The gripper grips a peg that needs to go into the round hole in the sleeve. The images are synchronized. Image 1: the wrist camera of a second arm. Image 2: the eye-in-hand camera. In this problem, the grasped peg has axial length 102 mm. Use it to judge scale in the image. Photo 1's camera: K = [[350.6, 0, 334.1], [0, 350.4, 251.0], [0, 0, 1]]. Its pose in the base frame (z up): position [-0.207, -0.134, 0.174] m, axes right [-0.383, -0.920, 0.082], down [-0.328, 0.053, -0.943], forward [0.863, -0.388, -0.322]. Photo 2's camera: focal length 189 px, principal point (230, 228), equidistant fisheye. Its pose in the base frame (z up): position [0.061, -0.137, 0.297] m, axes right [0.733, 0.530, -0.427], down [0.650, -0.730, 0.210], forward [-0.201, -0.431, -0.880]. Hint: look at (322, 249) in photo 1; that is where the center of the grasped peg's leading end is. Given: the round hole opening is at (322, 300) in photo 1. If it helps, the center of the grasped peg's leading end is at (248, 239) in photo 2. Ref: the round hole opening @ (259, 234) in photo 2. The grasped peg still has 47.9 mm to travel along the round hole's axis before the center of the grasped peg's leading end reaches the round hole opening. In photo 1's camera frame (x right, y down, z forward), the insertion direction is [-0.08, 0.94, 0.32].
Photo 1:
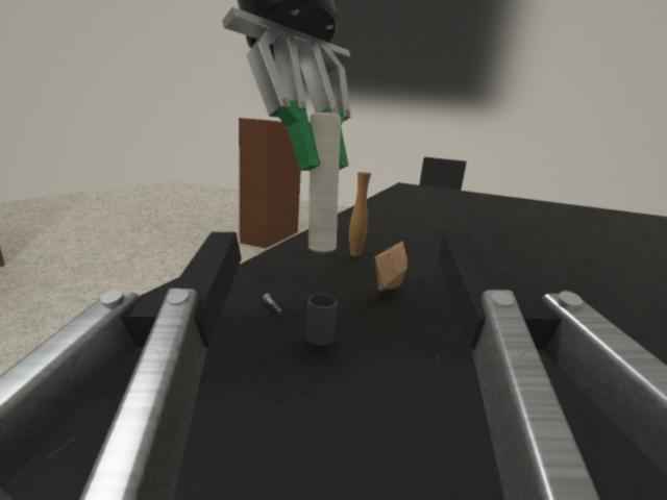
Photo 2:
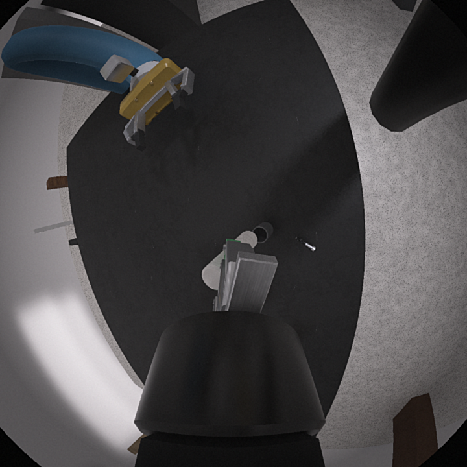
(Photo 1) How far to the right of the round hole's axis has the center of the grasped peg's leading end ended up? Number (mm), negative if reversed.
-3.5
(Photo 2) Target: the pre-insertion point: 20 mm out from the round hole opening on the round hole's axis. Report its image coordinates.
(255, 238)
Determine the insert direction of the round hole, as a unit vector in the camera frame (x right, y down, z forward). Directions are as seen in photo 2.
[0.43, -0.21, 0.88]
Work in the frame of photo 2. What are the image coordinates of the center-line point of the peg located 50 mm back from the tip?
(235, 254)
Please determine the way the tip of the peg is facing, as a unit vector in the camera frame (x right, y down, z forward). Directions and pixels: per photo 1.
[-0.03, 0.97, 0.26]
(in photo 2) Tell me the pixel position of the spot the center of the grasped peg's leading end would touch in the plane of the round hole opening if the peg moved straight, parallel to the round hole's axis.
(259, 230)
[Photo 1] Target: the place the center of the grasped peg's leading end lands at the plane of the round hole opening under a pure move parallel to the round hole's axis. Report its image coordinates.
(318, 303)
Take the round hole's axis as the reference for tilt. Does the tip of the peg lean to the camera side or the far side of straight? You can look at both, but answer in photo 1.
It leans to the camera side, by 4°.
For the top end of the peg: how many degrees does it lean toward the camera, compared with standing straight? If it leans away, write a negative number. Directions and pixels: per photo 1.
-4°
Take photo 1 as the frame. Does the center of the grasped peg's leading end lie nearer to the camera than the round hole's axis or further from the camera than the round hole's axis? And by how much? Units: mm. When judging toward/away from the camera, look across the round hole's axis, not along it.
nearer, 5.5 mm
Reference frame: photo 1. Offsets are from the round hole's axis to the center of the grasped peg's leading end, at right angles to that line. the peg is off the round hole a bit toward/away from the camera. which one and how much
toward, 5.5 mm
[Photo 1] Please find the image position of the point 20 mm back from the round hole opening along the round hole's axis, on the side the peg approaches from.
(324, 279)
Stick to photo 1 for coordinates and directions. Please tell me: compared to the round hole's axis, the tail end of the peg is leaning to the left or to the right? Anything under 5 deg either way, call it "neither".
neither
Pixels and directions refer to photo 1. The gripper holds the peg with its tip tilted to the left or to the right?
The tip is tilted to the right.
